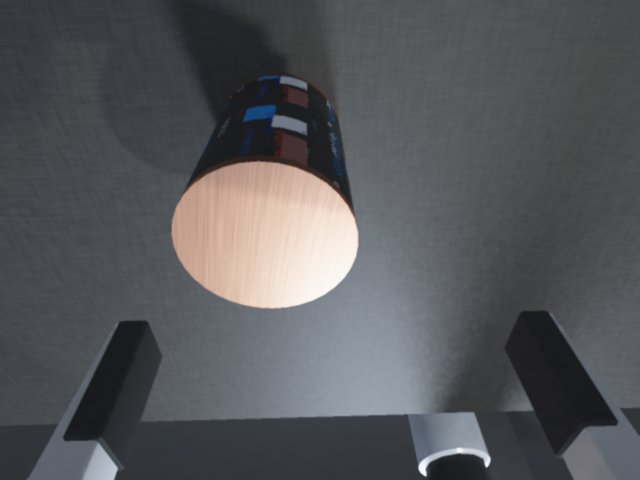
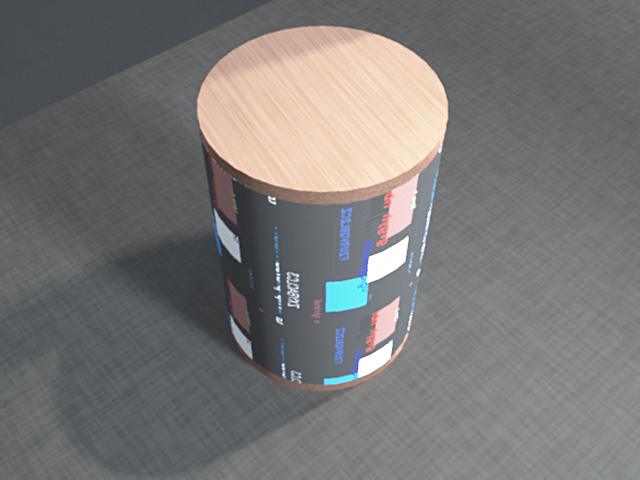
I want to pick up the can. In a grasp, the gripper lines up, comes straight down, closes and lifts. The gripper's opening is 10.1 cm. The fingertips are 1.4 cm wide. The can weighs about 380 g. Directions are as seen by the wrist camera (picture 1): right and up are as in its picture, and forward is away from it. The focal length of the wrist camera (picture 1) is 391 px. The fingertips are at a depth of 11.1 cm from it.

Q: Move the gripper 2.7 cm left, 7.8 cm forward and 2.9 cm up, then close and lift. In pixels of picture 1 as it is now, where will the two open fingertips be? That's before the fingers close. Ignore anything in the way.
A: [168, 237] and [377, 232]

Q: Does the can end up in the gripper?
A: Yes.
